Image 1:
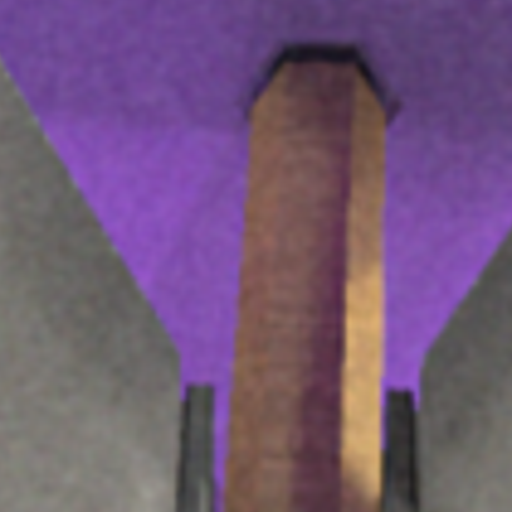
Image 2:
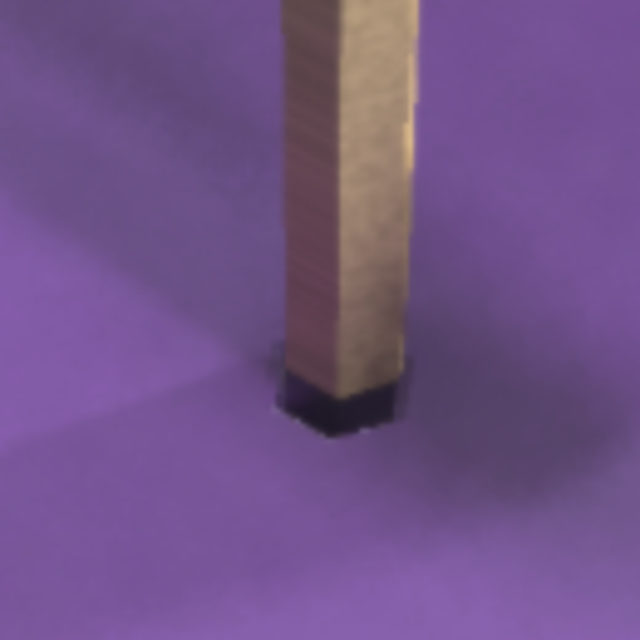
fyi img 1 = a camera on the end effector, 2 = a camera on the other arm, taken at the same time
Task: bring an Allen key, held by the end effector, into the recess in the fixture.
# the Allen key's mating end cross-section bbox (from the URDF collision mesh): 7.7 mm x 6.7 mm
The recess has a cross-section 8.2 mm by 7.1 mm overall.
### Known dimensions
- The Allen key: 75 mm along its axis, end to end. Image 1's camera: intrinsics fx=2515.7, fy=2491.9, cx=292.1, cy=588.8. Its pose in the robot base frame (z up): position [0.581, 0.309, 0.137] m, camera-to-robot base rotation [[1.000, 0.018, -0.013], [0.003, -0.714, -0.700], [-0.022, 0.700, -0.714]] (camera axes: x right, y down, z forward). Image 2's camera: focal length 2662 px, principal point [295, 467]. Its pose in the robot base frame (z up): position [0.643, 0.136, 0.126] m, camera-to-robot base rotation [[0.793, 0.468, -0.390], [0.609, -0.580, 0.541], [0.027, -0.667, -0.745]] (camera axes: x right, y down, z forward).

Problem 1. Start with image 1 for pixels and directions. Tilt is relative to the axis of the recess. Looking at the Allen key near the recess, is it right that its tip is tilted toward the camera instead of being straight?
Yes
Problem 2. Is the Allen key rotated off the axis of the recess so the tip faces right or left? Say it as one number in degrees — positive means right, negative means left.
1
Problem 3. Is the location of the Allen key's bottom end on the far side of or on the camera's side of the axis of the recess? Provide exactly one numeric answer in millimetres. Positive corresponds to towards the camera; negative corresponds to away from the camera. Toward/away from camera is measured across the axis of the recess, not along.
0.8
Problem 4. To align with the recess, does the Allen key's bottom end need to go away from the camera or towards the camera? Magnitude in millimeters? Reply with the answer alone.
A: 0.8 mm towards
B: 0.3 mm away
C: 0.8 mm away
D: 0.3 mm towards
C
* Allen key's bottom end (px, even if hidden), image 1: [318, 107]
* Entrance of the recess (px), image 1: [319, 104]
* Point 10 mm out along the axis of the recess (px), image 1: [316, 203]
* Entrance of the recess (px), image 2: [338, 380]
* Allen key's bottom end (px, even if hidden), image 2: [346, 355]
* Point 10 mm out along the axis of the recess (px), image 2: [344, 259]
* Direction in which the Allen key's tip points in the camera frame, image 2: [0.01, 0.65, 0.76]
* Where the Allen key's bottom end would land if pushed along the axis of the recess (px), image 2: [345, 373]
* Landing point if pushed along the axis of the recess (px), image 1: [319, 93]
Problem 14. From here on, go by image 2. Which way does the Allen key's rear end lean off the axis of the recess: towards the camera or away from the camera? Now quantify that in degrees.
Towards, 1°
